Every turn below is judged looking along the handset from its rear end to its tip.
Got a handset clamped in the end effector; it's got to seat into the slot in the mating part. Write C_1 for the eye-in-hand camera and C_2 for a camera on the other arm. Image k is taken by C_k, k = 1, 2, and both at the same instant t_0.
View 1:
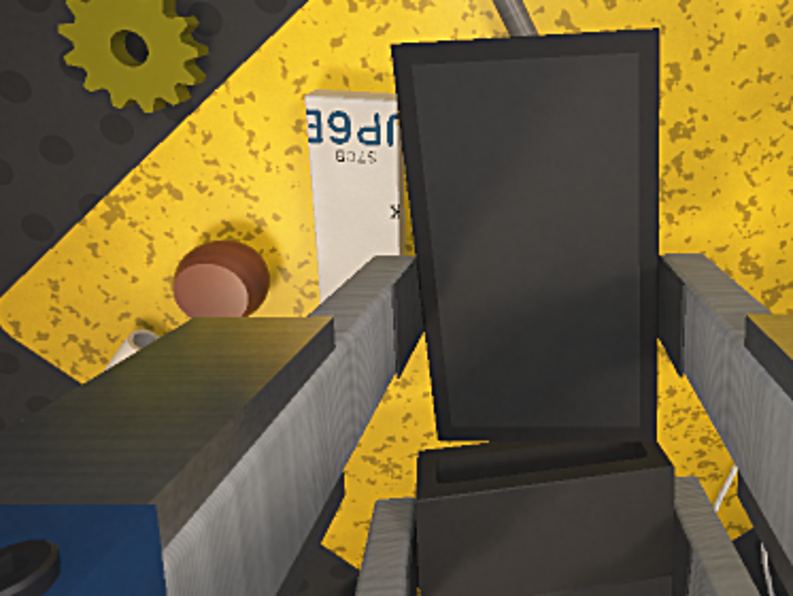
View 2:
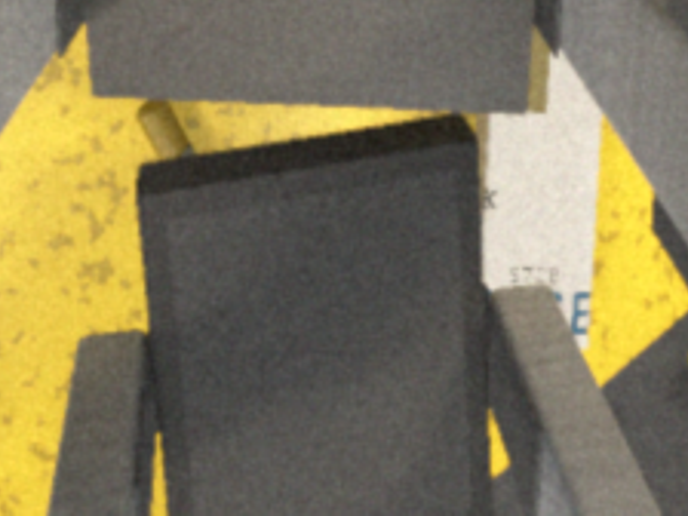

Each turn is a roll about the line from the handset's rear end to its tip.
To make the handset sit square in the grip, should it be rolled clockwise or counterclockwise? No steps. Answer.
counterclockwise
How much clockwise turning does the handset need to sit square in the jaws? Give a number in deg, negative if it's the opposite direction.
-3
